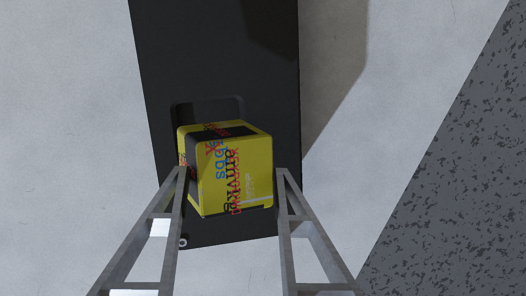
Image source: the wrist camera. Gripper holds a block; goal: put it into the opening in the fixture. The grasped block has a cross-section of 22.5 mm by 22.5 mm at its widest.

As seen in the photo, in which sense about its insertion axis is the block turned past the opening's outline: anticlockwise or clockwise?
clockwise
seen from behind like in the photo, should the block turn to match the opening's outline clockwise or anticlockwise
anticlockwise
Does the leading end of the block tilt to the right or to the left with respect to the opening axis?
left
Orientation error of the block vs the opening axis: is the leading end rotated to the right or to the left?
left
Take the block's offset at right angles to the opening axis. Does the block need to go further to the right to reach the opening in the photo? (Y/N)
Y
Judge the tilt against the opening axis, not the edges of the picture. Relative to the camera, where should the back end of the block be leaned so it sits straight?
Away from the camera
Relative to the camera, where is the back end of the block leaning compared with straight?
Toward the camera
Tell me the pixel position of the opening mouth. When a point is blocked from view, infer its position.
(210, 131)
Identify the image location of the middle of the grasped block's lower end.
(212, 155)
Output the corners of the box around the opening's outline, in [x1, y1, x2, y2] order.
[174, 98, 243, 164]
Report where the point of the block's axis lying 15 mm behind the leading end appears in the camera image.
(227, 168)
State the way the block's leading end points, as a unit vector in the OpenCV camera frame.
[-0.40, -0.24, 0.88]
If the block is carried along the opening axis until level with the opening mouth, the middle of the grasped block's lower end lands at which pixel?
(207, 131)
